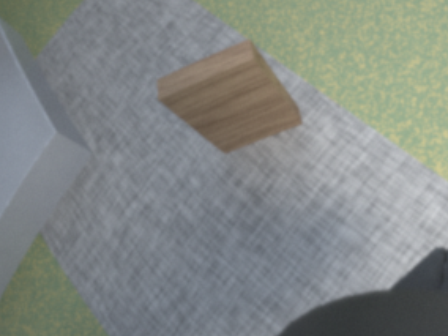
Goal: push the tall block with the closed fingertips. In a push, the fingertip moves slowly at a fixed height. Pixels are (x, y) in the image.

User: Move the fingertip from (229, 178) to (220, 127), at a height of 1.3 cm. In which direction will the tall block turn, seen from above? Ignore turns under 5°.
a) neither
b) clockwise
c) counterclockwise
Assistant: b
